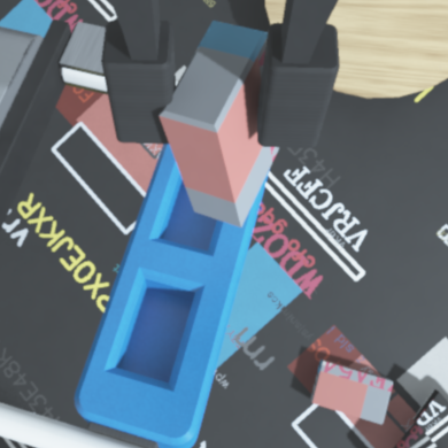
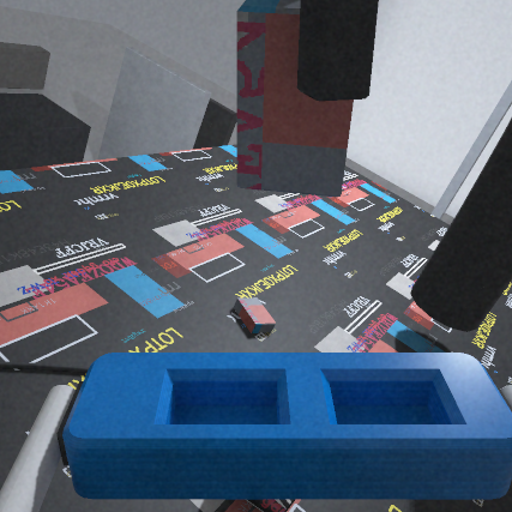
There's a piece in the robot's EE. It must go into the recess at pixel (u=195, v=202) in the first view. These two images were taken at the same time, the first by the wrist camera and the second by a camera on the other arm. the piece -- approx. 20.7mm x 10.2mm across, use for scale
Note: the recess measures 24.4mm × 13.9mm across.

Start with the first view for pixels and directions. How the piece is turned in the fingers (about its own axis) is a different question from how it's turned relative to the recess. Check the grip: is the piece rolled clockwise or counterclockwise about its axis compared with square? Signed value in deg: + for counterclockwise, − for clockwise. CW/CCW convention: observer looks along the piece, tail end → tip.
-23
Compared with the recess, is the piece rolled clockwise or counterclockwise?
Clockwise
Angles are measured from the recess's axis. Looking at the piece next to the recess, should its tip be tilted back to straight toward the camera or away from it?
Its tip should be tilted back away from the camera.
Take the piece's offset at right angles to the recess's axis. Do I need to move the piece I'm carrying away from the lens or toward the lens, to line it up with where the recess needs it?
I need to move it away from the lens.
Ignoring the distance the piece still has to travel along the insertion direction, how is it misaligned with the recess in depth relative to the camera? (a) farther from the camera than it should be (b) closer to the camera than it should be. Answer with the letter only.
b
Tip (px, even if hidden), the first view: (238, 178)
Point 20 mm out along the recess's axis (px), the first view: (194, 165)
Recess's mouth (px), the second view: (224, 394)
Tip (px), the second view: (290, 182)
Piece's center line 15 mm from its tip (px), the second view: (295, 112)
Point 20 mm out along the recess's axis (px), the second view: (221, 319)
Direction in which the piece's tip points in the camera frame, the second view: [-0.01, 0.80, 0.60]
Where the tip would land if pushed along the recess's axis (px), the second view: (284, 356)
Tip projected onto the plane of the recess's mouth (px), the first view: (229, 261)
